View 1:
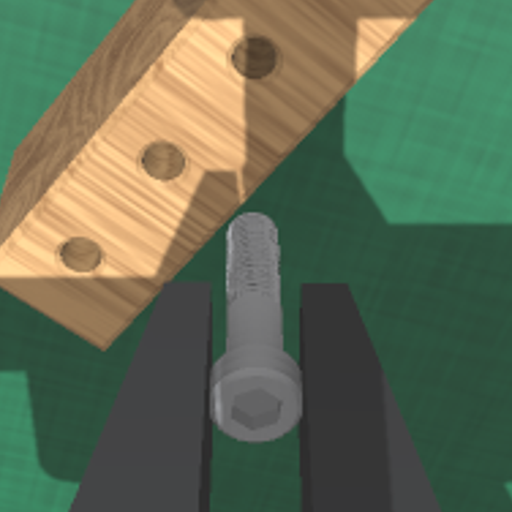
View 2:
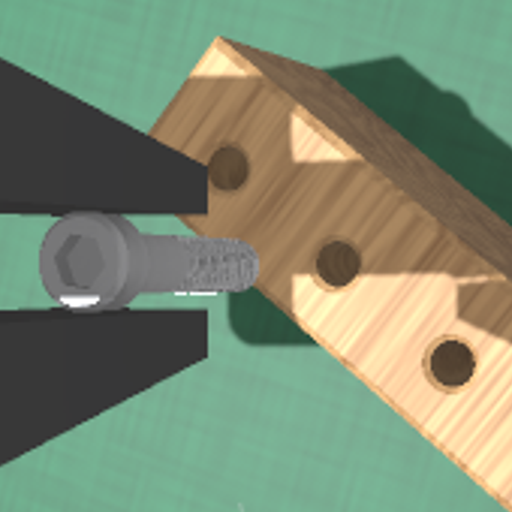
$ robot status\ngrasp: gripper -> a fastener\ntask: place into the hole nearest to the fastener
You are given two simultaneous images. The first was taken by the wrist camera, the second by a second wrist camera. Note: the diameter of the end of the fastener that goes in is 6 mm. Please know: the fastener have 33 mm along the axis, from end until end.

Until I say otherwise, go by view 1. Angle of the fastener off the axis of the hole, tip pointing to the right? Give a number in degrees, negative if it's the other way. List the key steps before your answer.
Tip at [252, 233]
30 mm back along its center line: [255, 390]
If it were straight, that would be at [251, 394]
The difference has a component of 4.4 px to the right
At about 10.13 px/mm, that's 4.4 / 10.13 = 0.4 mm
Its rear end leans asin(0.4 / 30) = 1° that way, so its tip points to the left
So: -1

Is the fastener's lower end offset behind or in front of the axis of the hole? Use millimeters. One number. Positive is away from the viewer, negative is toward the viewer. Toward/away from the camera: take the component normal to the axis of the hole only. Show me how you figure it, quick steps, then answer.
View 1: tip at [252, 233], hole at [254, 61]
View 2: tip at [236, 265], hole at [335, 264]
Let g be the gap along the axis, d the offset away from view 1's camera, and s the offset to the right in view 1
s ≈ -0.1 mm
In view 1 it looks 19.6 mm out along the axis: 0.42 g + 0.91 d = 19.6
In view 2 it looks 10.9 mm out along the axis: 0.36 g - 0.93 d - 0.01 s = 10.9
Solving: g = 39.2 mm, d = 3.5 mm
So: 3.5
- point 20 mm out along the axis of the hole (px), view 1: [254, 129]
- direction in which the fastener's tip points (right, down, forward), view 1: [-0.03, -0.59, 0.80]
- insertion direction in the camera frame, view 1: [-0.02, -0.61, 0.80]
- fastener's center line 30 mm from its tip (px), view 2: [96, 262]
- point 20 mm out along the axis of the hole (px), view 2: [277, 264]
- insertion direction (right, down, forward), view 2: [0.29, 0.00, 0.96]
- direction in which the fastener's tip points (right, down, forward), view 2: [0.31, 0.01, 0.95]
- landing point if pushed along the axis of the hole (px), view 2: [358, 265]
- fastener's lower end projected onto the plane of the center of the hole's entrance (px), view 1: [253, 83]
